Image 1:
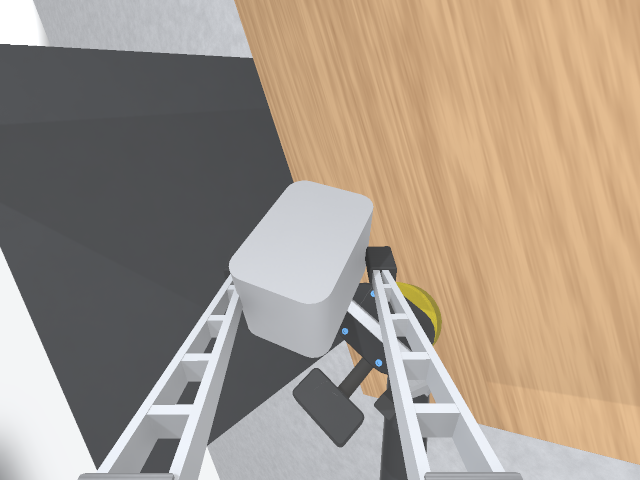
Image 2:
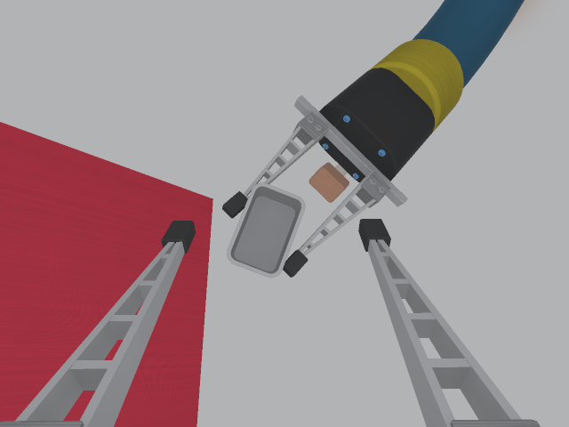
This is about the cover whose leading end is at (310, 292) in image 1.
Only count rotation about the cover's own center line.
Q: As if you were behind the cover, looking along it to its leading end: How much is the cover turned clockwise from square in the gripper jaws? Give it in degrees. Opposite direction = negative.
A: 24
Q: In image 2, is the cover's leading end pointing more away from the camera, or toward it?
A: toward
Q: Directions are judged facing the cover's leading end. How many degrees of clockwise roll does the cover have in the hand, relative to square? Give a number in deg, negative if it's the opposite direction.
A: -24
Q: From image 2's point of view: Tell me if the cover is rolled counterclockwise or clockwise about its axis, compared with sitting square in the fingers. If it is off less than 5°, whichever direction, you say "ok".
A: counterclockwise
